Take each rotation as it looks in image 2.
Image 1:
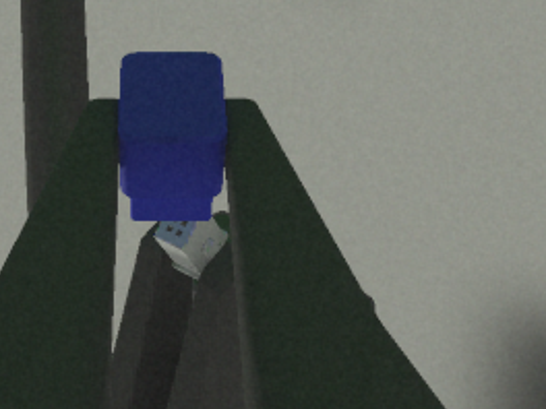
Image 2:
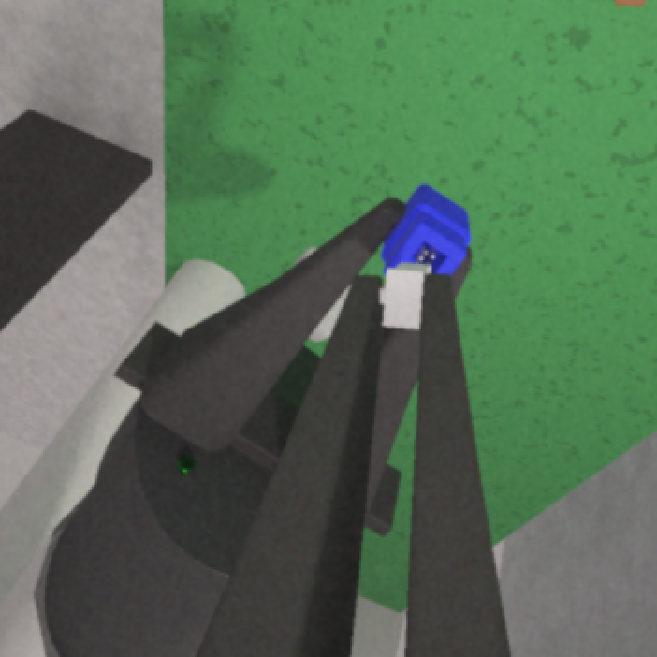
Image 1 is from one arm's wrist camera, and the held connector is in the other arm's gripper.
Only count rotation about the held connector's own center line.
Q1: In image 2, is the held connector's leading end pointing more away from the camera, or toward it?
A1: away
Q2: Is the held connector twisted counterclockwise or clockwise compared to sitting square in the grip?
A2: clockwise
